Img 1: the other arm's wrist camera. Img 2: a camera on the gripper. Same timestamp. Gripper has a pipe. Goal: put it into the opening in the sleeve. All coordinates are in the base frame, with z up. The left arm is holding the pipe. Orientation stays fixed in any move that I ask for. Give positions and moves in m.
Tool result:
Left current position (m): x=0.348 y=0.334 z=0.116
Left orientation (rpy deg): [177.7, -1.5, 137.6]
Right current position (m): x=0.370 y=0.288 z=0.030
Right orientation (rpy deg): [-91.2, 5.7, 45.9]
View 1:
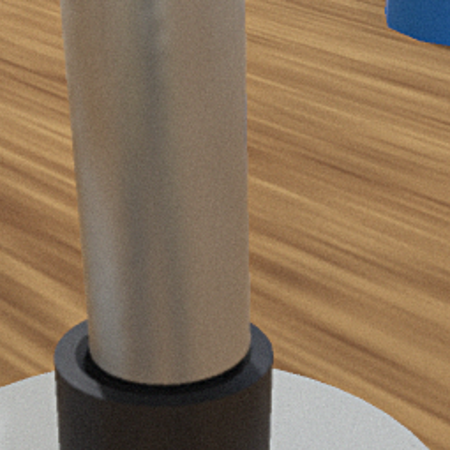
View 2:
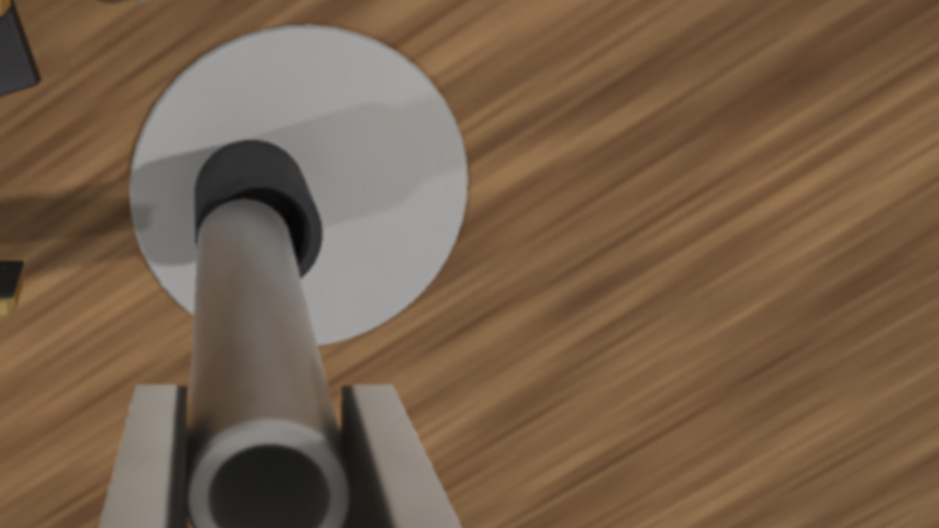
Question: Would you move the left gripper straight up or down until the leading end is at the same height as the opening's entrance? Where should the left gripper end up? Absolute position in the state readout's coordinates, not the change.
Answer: x=0.348 y=0.334 z=0.113
